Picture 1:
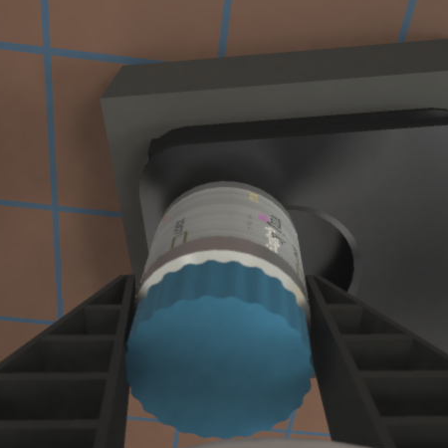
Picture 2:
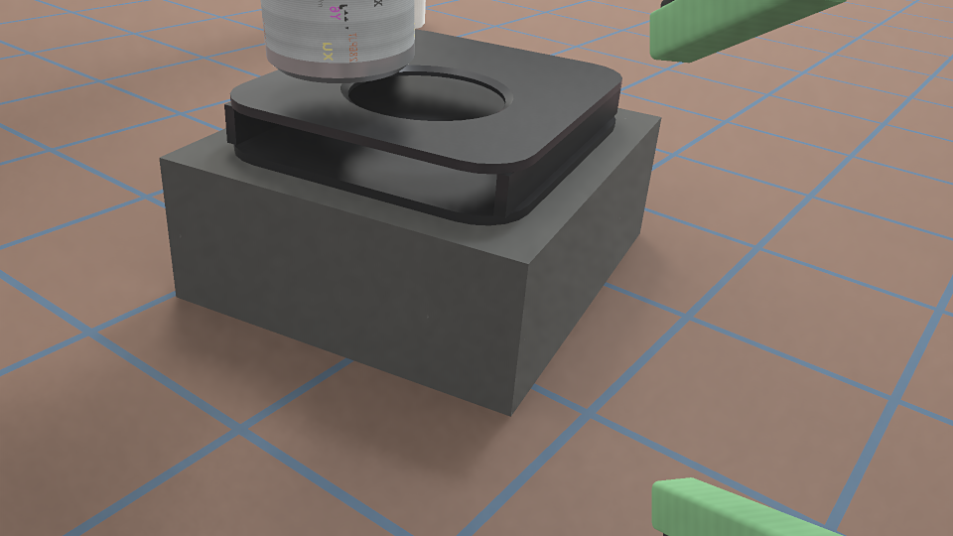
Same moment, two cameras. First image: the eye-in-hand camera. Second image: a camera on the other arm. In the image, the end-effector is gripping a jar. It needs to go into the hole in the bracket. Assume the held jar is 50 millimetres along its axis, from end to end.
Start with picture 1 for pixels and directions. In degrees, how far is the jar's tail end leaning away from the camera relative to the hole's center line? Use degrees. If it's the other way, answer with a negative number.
-1.2

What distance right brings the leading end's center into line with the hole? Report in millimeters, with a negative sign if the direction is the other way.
14.4

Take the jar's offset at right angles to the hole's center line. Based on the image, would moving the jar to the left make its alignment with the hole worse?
Yes

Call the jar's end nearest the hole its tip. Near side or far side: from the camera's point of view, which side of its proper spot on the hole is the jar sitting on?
Near side

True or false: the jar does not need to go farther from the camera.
False

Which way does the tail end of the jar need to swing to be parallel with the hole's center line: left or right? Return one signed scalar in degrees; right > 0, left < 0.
2.8

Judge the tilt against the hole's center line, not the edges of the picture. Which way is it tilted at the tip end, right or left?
right

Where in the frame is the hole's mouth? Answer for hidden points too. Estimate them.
x=282, y=277

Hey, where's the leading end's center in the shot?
x=226, y=244

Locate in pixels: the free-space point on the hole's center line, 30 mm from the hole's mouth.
x=295, y=342

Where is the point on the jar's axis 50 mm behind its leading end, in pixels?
x=217, y=373

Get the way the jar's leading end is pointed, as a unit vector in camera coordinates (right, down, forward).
[0.06, -0.54, 0.84]

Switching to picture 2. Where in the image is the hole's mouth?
x=427, y=90

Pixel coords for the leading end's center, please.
x=341, y=60

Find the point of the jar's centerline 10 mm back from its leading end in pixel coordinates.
x=339, y=21

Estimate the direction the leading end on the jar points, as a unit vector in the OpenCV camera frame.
[-0.03, 0.85, 0.53]

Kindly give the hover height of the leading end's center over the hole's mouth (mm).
8.6 mm

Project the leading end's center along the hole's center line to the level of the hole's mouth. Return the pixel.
x=341, y=93

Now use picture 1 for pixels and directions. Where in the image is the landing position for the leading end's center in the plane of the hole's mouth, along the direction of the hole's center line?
x=225, y=229

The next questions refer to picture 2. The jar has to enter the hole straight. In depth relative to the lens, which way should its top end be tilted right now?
Away from the lens
